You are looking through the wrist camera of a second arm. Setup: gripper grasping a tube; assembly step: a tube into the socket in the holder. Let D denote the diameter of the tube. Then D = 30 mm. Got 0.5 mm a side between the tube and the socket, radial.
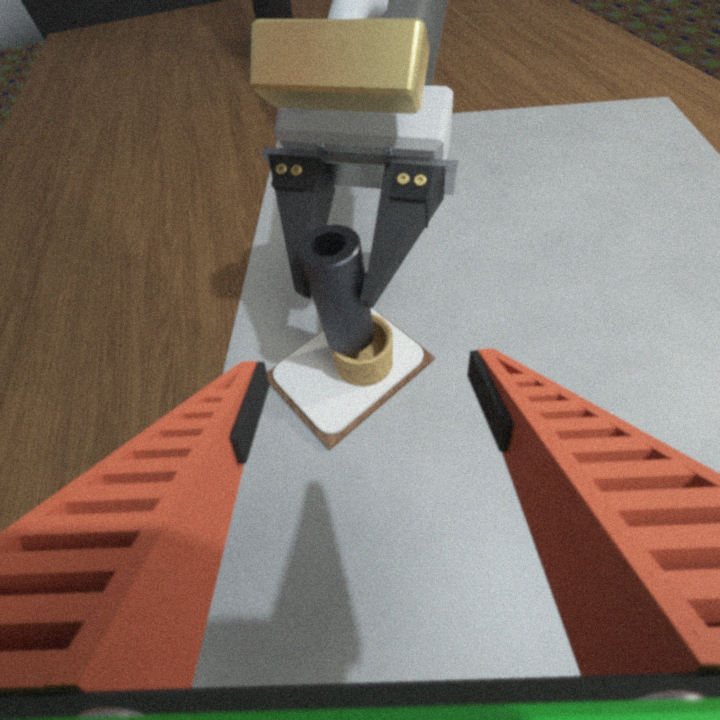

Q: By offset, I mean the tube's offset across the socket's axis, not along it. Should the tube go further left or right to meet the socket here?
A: right
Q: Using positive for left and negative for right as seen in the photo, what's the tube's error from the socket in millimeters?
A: +6.4 mm
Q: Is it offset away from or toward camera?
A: Away
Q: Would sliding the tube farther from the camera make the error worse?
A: Yes
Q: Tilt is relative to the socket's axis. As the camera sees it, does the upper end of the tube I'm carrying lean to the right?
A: No
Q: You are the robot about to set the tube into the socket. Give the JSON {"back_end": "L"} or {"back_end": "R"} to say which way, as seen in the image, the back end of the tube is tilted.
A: {"back_end": "L"}
